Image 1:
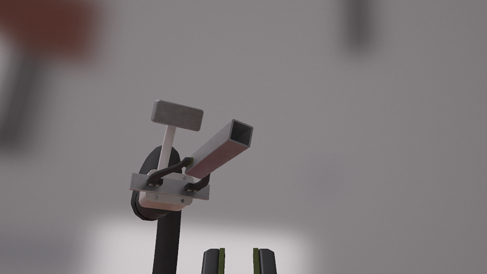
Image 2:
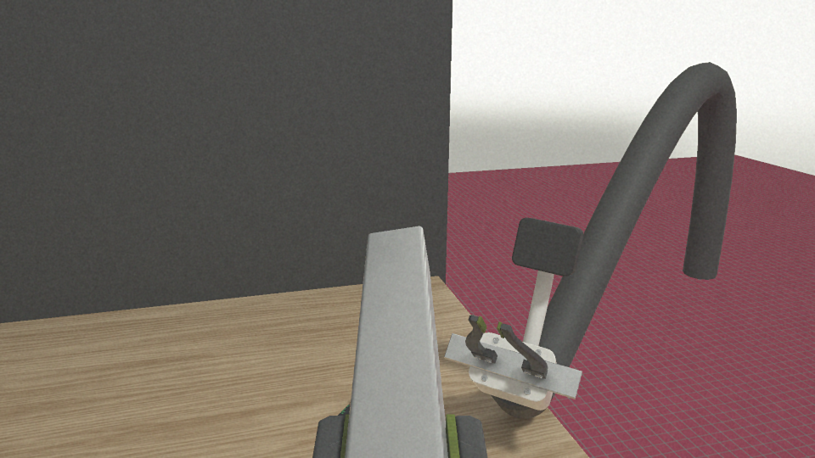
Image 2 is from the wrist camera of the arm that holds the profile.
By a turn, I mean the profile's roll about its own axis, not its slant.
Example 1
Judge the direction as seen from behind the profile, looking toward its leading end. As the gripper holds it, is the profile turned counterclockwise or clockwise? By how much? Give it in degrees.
counterclockwise, 9°
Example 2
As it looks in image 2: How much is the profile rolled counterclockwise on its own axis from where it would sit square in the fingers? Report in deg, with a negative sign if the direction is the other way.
9
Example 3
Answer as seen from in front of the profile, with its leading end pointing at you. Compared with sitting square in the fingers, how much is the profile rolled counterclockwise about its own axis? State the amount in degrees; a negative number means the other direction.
-9
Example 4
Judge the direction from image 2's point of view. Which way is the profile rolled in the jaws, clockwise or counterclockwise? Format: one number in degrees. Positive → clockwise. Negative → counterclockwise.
-9
